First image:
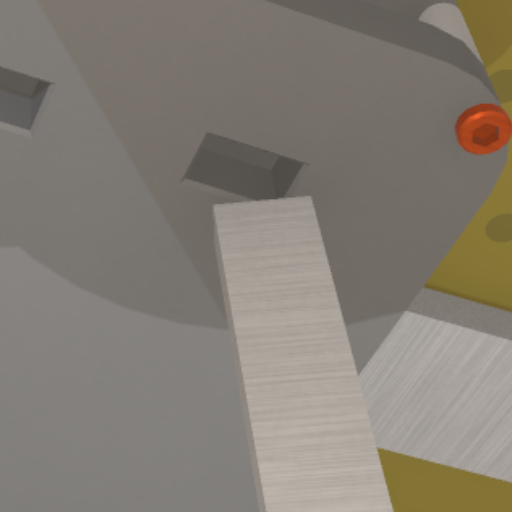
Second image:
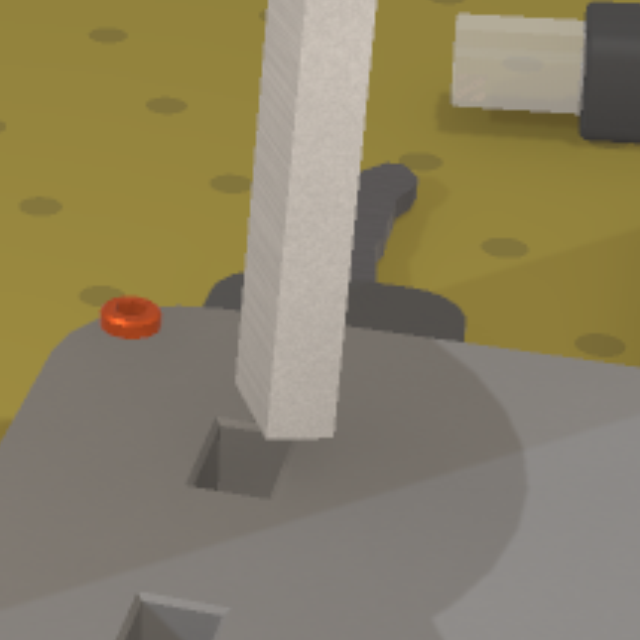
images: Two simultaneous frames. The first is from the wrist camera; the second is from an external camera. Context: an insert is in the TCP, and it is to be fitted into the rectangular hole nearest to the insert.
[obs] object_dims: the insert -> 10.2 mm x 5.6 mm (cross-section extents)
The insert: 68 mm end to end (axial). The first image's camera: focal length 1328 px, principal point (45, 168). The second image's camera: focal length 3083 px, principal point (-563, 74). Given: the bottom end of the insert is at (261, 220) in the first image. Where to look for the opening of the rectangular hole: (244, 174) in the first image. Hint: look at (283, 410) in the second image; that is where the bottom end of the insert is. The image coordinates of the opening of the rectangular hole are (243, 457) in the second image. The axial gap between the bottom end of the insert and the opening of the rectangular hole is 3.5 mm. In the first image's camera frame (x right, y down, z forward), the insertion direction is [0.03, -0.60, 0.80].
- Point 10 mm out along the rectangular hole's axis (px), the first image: (253, 234)
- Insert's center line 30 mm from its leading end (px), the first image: (310, 448)
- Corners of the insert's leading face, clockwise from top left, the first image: (212, 204), (311, 195), (309, 234), (214, 243)
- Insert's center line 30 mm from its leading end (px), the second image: (313, 79)
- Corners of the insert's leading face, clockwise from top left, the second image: (235, 383), (300, 382), (333, 437), (266, 439)
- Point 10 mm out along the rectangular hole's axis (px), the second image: (247, 353)
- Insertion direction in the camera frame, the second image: [0.07, 0.91, 0.40]
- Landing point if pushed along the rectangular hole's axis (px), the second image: (281, 445)
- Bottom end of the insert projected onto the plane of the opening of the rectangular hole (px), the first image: (258, 199)

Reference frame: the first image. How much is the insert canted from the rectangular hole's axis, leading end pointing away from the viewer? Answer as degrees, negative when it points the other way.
-3.4

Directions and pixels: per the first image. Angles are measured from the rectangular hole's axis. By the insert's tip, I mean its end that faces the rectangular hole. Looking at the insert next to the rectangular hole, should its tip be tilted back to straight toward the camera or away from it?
Its tip should be tilted back away from the camera.

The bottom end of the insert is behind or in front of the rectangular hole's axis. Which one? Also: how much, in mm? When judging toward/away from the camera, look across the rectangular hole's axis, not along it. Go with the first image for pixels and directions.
Behind, 3.7 mm

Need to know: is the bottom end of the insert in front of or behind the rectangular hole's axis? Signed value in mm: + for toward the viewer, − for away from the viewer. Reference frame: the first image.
-3.7

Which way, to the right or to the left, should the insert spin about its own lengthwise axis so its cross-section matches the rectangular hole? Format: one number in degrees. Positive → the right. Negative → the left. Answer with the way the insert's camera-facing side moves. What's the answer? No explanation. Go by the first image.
25.8

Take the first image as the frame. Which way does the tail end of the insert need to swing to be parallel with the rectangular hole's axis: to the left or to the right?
Left

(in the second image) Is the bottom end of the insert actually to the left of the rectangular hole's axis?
No

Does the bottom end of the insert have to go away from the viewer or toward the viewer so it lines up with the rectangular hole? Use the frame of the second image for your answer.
Toward

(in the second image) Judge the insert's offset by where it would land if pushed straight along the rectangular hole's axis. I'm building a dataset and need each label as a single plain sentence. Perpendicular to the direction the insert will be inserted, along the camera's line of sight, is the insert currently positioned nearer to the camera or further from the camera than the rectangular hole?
It is positioned further from the camera.
